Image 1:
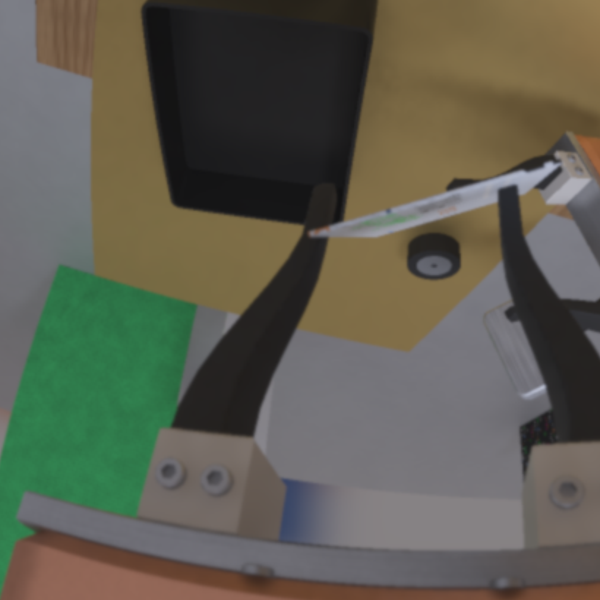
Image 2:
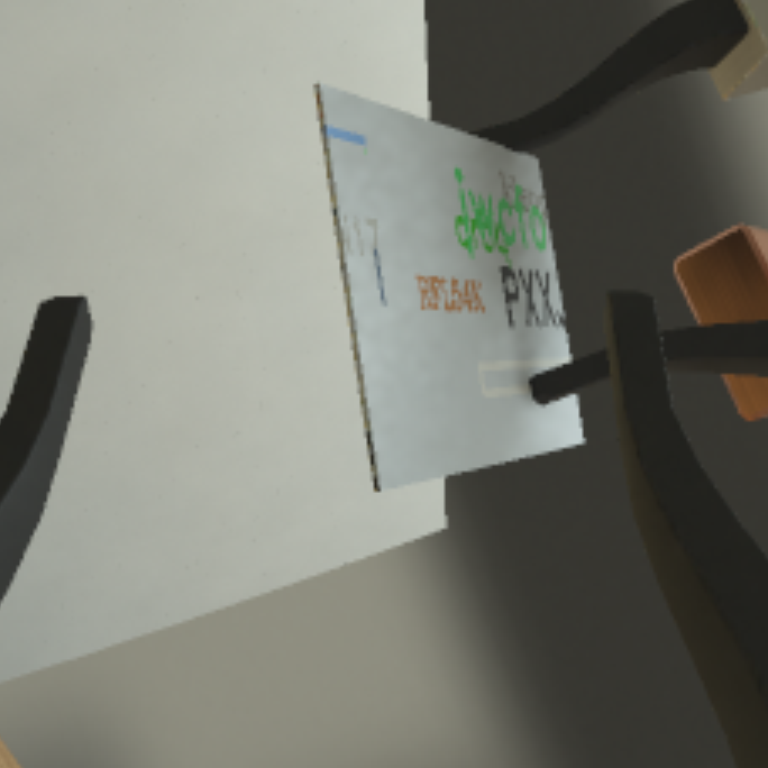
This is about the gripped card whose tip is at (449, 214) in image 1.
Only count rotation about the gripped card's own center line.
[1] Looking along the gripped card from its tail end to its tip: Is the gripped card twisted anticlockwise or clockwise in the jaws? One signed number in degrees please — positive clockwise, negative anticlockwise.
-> -16
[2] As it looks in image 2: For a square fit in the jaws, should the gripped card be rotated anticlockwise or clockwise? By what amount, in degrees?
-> anticlockwise, 16°
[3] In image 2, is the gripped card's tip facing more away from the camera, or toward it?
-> toward
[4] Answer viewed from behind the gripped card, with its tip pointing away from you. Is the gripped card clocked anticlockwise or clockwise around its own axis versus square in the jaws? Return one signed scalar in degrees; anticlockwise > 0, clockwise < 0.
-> 16
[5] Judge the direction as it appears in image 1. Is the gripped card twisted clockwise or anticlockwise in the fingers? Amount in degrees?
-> anticlockwise, 16°
